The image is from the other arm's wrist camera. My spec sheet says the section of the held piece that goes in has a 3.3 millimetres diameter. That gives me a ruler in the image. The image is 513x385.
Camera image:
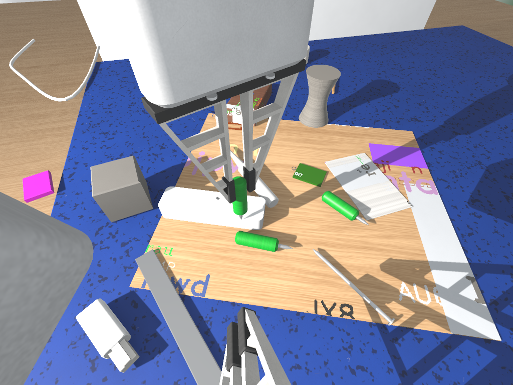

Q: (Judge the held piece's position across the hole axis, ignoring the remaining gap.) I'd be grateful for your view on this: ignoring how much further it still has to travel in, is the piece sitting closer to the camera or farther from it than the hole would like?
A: closer
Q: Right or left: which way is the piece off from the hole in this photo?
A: It's off to the right.
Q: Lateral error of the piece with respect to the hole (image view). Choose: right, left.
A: Right
